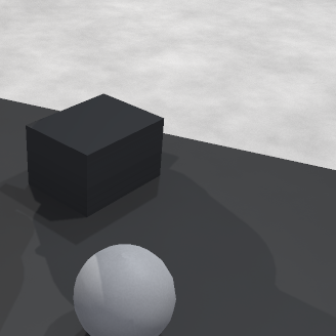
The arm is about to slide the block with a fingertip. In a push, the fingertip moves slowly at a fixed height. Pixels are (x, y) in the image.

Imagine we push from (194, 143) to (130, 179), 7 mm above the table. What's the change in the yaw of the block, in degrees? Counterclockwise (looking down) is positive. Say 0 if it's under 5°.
-40

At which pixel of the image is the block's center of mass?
(95, 151)

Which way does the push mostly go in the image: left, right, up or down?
left
